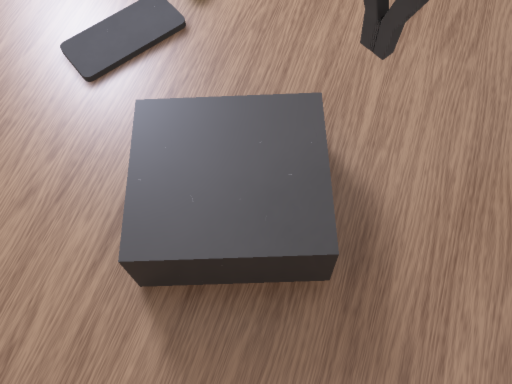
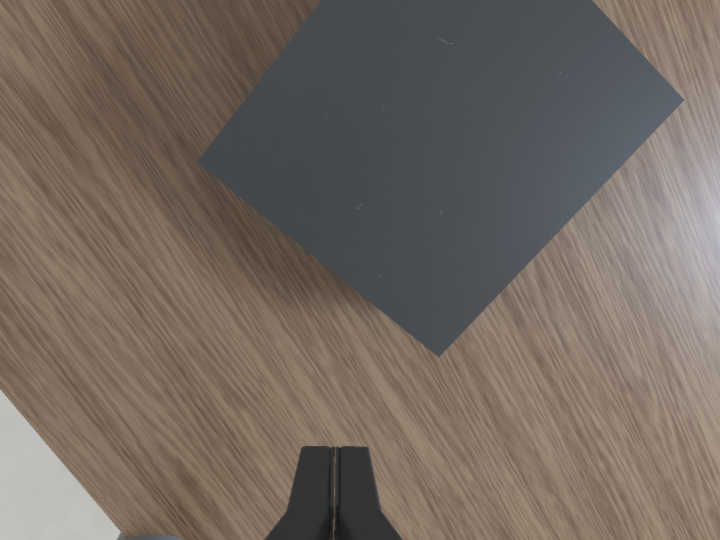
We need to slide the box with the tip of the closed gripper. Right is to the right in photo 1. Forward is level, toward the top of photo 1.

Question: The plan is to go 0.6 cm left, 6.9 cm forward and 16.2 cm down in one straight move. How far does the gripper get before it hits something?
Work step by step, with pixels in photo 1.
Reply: Path of the gripper's tip: (376, 46) to (335, 106)
Height above the table: 19.5 cm to 3.3 cm
Nothing is in the way.
Answer: All the way
